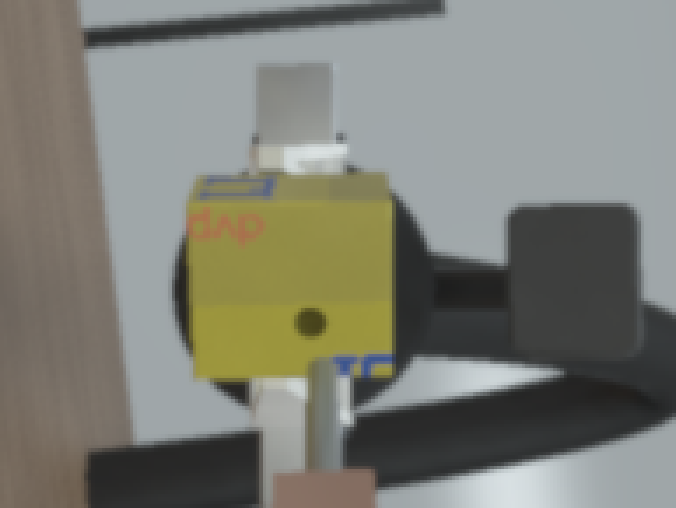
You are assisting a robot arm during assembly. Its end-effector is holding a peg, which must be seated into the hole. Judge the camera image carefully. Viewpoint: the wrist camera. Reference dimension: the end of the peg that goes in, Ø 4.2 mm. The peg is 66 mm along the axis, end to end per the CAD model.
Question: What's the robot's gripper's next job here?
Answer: Shift the peg 2 mm to the left and 3 mm further from the camera. Then guide it straight in.
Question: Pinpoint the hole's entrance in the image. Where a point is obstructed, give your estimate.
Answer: (310, 323)
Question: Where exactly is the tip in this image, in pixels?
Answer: (321, 370)
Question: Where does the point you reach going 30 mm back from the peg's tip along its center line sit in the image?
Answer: (323, 476)
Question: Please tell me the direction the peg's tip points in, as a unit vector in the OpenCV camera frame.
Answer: [-0.06, -0.24, 0.97]
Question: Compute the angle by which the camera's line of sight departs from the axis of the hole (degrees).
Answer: 21 degrees
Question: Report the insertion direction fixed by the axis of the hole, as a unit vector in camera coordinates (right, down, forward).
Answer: [-0.04, -0.23, 0.97]
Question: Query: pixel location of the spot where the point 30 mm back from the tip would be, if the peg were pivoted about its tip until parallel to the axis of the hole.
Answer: (318, 475)
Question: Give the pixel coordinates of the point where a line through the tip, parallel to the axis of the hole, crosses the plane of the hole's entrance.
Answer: (323, 305)
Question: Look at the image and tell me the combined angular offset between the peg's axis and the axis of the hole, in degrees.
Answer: 1 degree
